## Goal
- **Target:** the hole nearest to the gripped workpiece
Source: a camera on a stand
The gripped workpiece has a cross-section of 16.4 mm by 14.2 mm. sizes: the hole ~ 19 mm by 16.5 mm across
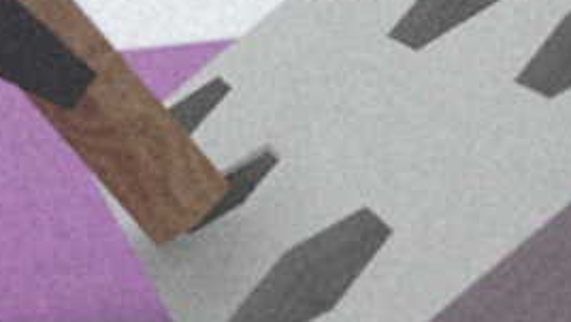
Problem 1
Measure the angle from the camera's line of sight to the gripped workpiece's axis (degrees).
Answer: 75°

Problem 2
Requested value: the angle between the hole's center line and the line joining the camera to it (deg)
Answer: 74°

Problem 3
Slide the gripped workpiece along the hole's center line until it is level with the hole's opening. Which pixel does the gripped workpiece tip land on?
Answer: (191, 211)

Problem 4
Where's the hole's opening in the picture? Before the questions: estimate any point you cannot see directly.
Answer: (229, 188)

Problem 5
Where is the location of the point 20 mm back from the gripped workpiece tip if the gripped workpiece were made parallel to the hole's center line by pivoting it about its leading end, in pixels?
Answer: (104, 110)

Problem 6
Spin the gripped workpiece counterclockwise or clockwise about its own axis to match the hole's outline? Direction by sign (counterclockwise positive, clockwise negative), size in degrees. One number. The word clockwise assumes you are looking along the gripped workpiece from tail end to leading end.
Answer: 1

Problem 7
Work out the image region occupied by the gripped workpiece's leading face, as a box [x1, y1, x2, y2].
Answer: [151, 175, 229, 246]

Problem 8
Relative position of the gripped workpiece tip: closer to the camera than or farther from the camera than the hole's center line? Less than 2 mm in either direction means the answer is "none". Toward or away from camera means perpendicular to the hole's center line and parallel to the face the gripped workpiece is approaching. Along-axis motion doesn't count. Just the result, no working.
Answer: Farther

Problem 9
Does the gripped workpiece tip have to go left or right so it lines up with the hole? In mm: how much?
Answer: Right, 7 mm

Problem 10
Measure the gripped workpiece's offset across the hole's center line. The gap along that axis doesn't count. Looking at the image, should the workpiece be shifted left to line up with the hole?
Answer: No

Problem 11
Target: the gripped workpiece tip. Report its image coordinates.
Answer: (190, 210)

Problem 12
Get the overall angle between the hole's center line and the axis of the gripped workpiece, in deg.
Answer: 1°
